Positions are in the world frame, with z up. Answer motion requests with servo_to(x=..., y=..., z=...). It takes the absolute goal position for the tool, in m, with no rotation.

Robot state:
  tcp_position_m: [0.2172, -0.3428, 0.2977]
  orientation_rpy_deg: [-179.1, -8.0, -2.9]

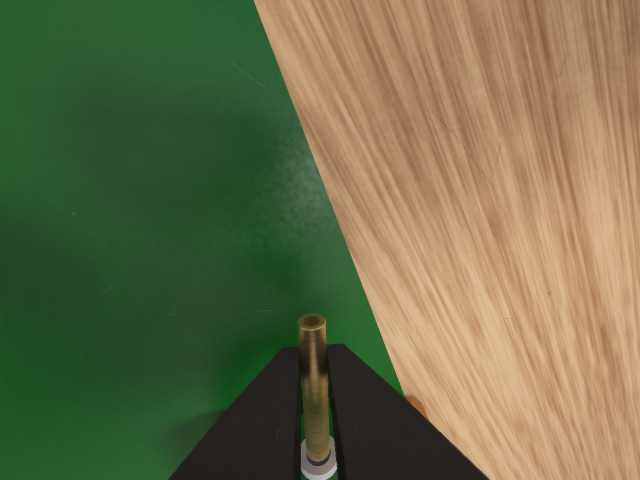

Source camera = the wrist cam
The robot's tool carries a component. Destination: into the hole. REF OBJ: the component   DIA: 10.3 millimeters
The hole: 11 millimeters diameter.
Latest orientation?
[-179.1, -8.0, -2.9]
